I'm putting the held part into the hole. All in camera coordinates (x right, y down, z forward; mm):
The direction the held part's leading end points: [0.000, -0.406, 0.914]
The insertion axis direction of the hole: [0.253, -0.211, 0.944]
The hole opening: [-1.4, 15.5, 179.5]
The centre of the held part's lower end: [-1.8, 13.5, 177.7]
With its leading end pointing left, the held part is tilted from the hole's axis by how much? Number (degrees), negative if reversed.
14

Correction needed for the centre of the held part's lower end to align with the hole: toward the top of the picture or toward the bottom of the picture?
Down

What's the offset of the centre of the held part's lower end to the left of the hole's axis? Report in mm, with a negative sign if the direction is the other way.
0.0

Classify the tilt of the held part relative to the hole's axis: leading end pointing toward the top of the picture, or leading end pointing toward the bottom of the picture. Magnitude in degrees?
11° up
